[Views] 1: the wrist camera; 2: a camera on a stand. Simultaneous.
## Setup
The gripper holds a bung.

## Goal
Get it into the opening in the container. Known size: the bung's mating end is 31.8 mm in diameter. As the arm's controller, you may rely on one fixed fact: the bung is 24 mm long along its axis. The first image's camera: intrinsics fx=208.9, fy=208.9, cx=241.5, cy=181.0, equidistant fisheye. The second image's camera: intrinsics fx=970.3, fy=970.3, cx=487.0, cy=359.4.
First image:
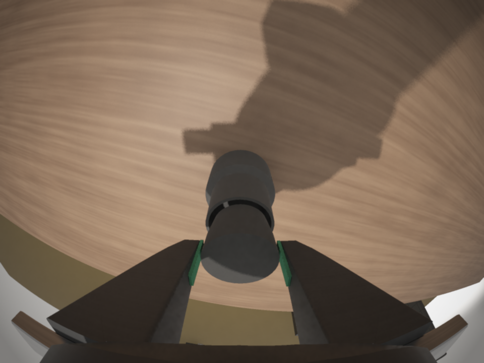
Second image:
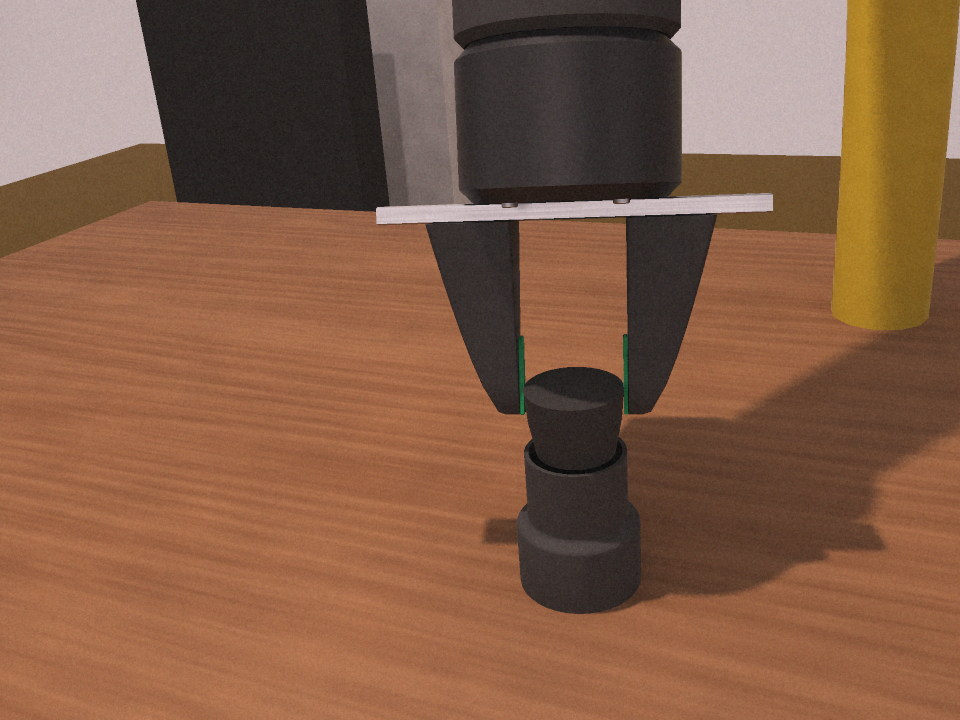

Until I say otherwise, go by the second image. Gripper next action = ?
It's lined up and straight, so slide it straight in.
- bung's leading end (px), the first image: (240, 226)
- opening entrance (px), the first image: (239, 225)
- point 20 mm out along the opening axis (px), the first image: (239, 255)
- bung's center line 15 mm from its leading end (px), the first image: (240, 247)
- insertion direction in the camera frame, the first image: [0.00, -0.47, 0.88]
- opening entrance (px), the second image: (575, 450)
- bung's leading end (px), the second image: (575, 449)
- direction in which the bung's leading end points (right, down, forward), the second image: [0.07, 0.91, 0.40]
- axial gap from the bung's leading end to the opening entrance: 0 mm
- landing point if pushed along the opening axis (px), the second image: (575, 450)
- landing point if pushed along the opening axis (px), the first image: (240, 225)
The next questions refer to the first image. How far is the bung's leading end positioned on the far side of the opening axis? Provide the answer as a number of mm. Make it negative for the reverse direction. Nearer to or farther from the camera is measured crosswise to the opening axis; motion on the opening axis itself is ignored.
0
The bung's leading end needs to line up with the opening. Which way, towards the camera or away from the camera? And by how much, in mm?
0 mm
